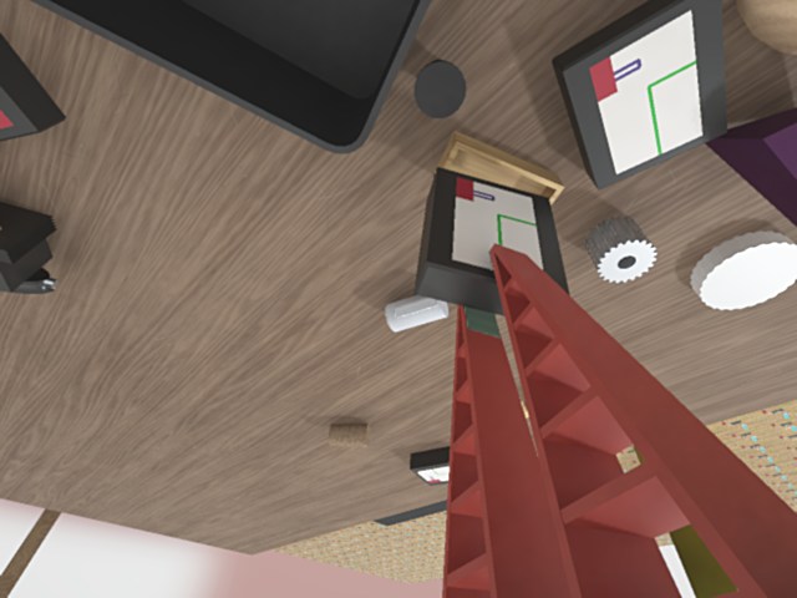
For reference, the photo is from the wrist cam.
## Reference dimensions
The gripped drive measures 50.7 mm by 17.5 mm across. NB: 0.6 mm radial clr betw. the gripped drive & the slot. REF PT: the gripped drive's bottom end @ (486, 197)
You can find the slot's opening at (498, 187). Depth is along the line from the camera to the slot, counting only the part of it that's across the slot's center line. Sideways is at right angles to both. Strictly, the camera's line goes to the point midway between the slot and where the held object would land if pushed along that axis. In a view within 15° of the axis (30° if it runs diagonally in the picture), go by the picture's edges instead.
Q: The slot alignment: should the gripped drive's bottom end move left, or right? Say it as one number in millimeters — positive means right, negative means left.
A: +6
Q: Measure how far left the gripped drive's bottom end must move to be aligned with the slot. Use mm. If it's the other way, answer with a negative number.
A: -6
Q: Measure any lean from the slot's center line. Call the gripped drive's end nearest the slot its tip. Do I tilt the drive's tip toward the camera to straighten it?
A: No.
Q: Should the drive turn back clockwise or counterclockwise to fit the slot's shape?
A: clockwise
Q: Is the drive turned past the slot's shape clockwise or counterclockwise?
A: counterclockwise
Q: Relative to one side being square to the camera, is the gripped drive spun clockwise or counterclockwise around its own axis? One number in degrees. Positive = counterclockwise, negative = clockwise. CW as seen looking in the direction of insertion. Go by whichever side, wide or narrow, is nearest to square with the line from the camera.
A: -24
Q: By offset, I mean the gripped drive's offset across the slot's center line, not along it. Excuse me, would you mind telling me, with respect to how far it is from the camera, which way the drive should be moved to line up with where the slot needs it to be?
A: Farther from the camera
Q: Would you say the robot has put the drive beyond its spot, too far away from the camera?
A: No
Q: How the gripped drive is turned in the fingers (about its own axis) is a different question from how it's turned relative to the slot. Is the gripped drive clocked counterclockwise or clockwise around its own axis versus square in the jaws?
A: Counterclockwise
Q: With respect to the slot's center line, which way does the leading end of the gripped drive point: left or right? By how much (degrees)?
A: Right, 7 deg
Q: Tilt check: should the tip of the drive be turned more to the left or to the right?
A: left
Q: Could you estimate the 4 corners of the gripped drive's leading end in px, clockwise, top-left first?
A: (439, 167), (545, 197), (528, 223), (429, 196)
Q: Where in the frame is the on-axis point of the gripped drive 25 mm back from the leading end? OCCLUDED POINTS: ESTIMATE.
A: (487, 234)
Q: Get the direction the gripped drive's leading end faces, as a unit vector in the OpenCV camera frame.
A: [0.12, -0.76, 0.64]
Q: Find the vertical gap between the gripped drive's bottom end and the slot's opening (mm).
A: 13 mm
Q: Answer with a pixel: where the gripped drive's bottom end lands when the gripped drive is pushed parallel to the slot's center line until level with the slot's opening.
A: (483, 183)
